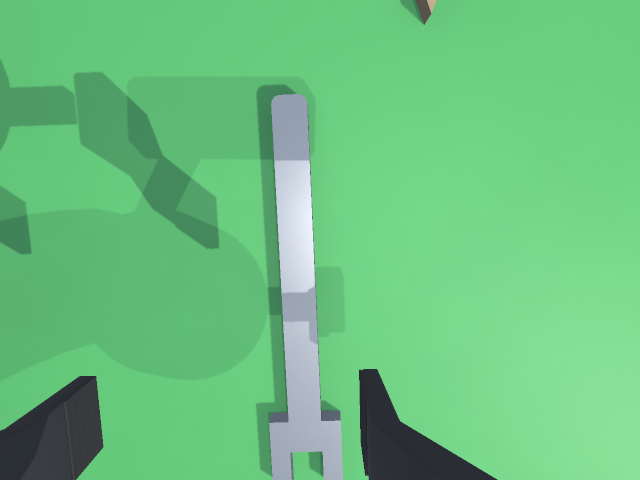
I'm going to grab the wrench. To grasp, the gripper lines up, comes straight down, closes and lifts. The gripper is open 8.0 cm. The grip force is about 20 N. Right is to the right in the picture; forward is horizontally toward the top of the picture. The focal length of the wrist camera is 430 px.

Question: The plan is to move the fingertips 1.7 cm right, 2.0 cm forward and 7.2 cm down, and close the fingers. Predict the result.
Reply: It's held firmly, and lifts cleanly.
